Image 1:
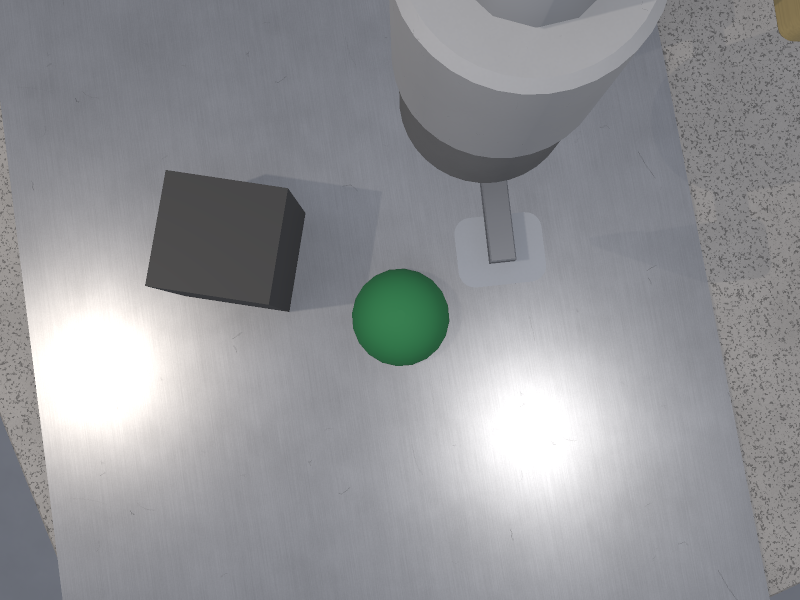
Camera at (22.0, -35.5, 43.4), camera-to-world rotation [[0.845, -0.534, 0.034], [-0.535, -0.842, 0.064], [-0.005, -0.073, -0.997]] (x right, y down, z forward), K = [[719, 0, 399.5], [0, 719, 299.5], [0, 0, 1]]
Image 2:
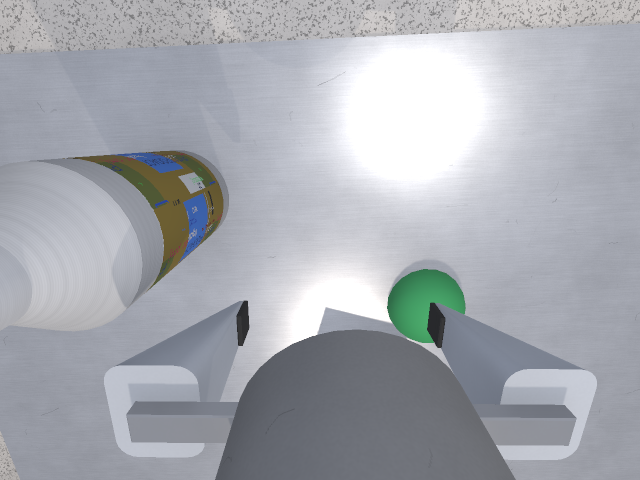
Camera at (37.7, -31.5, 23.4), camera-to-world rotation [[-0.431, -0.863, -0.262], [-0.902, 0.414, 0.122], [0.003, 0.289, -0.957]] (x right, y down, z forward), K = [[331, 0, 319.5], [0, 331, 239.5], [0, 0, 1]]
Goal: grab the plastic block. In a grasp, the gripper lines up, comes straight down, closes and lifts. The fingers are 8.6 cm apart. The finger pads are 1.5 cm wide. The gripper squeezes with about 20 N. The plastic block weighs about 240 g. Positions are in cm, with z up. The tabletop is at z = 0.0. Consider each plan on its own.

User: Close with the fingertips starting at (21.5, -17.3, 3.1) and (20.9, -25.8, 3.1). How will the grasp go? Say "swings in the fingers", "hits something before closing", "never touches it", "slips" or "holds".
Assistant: hits something before closing

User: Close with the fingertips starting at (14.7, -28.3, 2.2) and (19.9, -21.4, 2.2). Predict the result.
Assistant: It's held firmly, and lifts cleanly.

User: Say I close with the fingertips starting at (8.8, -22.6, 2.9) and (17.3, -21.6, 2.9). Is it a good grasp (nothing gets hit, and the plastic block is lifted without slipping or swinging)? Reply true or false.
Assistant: false

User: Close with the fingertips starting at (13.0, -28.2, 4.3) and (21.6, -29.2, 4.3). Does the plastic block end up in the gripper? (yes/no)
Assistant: no

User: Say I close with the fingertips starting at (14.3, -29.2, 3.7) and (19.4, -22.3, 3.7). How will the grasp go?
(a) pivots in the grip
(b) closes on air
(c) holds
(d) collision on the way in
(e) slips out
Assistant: c

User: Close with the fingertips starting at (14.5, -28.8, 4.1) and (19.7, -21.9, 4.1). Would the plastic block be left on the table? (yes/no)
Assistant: no
